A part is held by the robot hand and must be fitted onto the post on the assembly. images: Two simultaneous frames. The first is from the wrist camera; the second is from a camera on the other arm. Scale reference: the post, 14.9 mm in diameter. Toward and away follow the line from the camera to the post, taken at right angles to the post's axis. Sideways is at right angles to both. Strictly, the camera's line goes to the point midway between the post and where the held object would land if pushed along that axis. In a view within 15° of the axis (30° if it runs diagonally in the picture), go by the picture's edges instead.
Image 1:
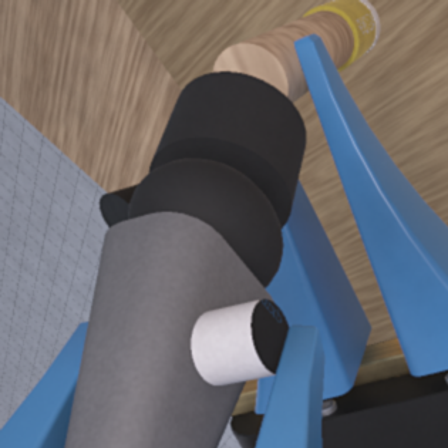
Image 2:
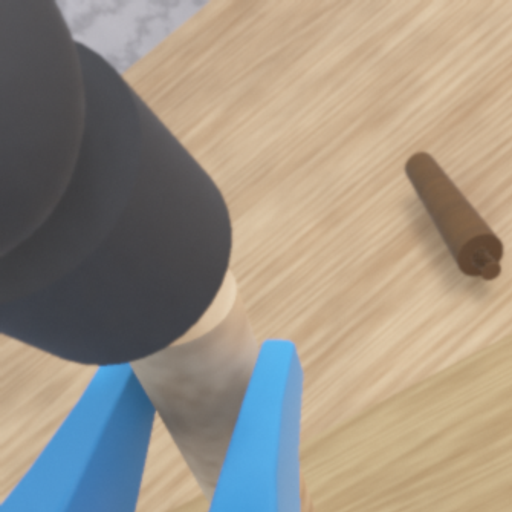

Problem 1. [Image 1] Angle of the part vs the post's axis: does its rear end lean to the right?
Yes
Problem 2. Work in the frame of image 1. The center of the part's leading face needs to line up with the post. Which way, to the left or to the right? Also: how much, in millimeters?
Left, 1.9 mm
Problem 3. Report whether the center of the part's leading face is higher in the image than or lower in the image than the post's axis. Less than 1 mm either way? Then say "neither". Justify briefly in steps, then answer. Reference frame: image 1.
Leading end at (242, 127), post at (250, 84)
Gap along the axis ≈ 12.8 mm
Pushed straight on, it lands at (263, 112)
Its miss has a component of 28.5 px toward the bottom of the picture
Scale that way ≈ 5.31 px/mm
Offset = 28.5 / 5.31 = 5.4 mm
Answer: Lower
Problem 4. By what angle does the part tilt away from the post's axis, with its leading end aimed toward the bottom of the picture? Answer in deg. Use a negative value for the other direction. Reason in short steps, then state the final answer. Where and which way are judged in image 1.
Leading end at (242, 127)
50 mm back along its center line: (173, 347)
If it were straight, that would be at (111, 220)
The difference has a component of 143.0 px toward the bottom of the picture
At about 7.02 px/mm, that's 143.0 / 7.02 = 20.4 mm
Its rear end leans asin(20.4 / 50) = 24° that way, so its leading end points toward the top of the picture
Answer: -24
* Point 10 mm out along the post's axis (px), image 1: (233, 94)
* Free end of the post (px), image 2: (171, 297)
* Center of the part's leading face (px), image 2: (118, 251)
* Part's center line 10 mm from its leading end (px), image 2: (57, 208)
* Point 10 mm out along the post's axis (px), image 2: (142, 233)
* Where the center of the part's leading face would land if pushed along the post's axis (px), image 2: (159, 335)
